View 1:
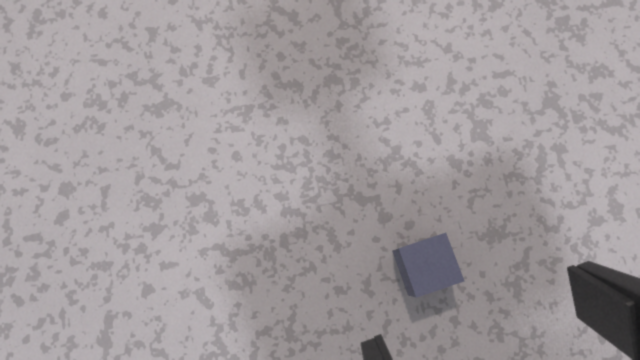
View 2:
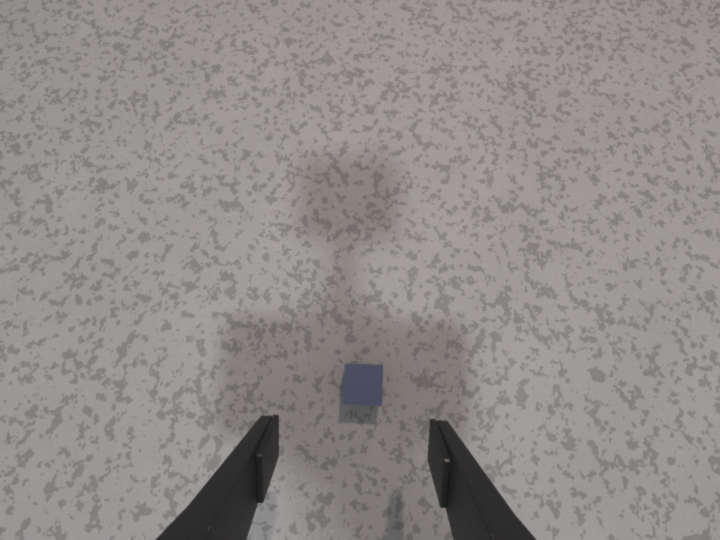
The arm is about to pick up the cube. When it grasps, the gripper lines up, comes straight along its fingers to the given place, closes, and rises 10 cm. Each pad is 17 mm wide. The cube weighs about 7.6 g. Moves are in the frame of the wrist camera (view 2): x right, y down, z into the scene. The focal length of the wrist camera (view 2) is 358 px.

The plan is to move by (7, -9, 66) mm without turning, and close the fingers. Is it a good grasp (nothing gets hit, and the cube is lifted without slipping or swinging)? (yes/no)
yes

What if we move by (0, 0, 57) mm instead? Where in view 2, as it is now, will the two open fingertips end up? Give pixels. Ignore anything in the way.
(303, 385) and (407, 388)

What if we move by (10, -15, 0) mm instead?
(305, 393) and (454, 397)

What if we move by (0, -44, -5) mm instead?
(276, 317) and (431, 321)

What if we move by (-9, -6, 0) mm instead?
(255, 418) and (404, 422)
